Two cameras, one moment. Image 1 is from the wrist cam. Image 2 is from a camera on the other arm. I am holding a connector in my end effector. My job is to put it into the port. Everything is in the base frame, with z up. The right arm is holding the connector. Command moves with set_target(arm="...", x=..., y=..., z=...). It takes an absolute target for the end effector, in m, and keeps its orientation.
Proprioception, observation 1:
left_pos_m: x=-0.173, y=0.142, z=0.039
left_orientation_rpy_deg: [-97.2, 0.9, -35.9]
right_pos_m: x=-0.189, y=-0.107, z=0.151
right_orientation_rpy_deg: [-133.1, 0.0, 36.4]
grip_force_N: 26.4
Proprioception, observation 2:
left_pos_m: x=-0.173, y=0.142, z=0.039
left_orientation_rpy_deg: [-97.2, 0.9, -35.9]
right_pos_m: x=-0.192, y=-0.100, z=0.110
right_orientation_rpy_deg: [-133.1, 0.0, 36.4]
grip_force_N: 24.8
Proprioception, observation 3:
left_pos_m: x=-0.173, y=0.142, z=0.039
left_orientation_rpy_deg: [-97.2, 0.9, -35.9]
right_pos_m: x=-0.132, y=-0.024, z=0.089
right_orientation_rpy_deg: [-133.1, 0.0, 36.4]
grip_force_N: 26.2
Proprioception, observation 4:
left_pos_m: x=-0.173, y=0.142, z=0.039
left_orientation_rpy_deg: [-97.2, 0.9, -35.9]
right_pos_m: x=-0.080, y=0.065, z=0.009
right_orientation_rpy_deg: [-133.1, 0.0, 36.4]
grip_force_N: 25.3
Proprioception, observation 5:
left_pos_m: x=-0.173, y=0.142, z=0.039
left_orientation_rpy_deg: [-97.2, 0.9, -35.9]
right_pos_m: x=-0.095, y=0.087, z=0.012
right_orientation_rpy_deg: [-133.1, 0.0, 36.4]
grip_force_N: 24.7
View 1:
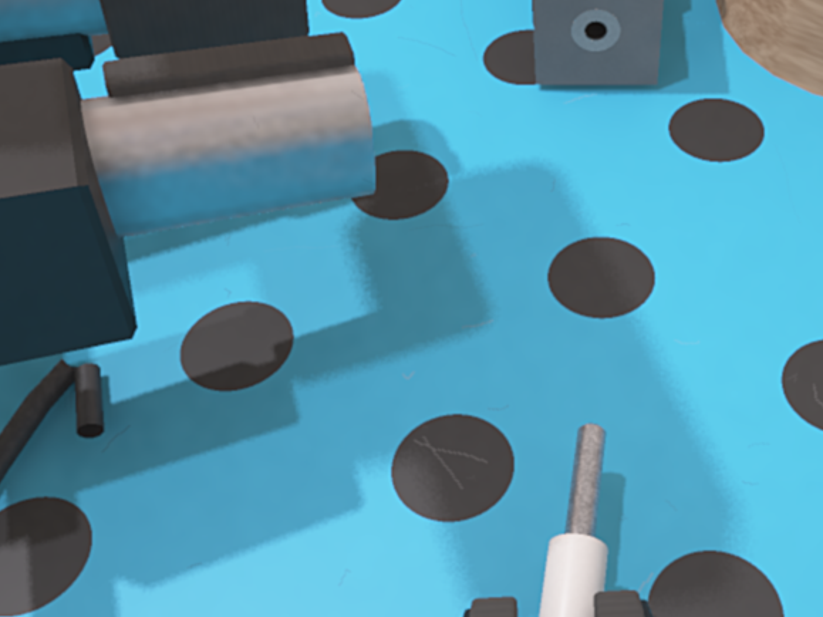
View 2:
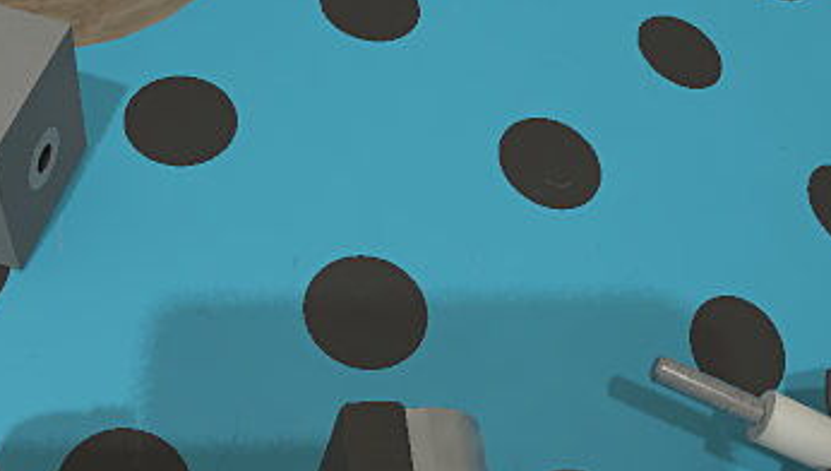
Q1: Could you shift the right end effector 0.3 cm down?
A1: set_target(arm="right", x=-0.095, y=0.087, z=0.009)
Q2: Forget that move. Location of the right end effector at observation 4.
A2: x=-0.080, y=0.065, z=0.009
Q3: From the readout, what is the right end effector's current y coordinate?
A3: 0.087
